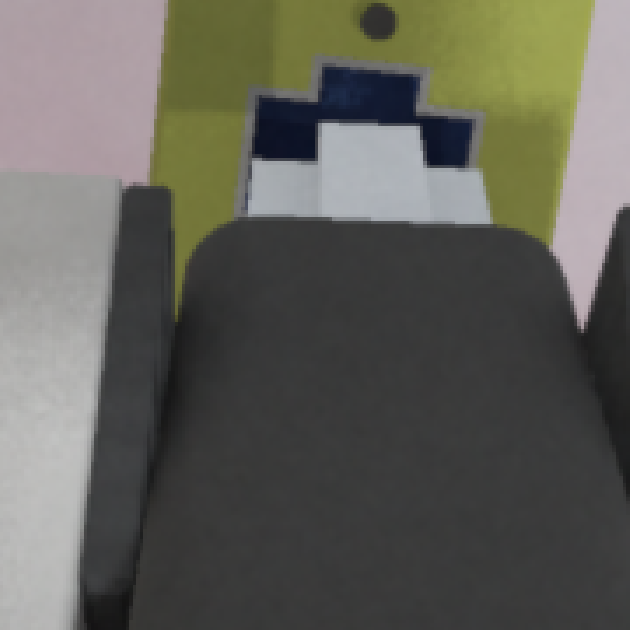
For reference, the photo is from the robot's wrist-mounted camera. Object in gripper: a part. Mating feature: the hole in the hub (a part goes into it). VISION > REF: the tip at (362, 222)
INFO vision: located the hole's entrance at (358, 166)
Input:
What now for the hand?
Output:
Turn the part 4.1 degrees clockwise, as seen from its rear end. Then push it straight in.
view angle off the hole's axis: 22.2 degrees
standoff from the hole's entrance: 8 mm
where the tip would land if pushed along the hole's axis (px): (359, 164)
